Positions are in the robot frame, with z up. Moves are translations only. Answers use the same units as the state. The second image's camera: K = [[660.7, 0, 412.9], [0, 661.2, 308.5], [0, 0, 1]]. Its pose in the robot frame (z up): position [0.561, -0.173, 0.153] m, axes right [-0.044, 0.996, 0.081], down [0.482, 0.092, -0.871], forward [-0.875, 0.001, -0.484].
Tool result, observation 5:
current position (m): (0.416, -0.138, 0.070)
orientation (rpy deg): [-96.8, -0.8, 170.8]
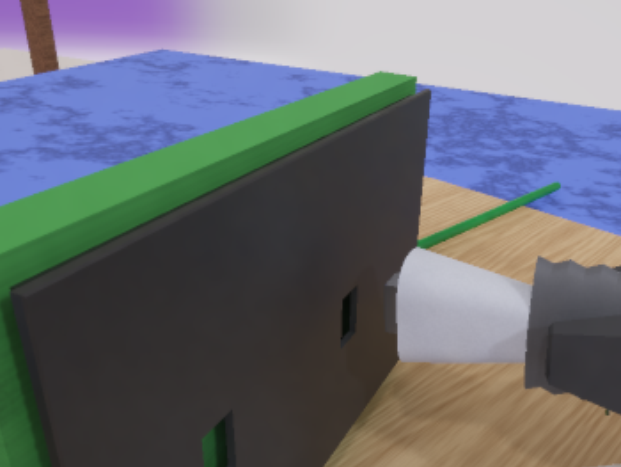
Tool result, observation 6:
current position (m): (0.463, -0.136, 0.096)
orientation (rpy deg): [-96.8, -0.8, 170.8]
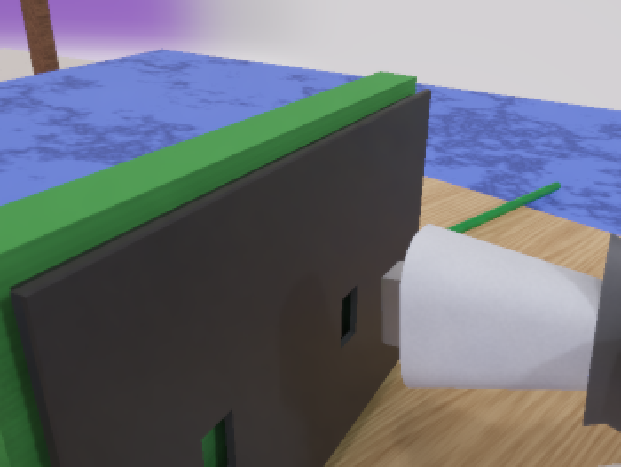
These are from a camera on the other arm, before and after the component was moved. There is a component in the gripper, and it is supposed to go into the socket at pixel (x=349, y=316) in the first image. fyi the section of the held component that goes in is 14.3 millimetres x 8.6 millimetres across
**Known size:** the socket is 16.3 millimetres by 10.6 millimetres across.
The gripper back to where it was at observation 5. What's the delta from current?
(-0.047, -0.002, -0.026)
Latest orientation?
[-96.8, -0.8, 170.8]
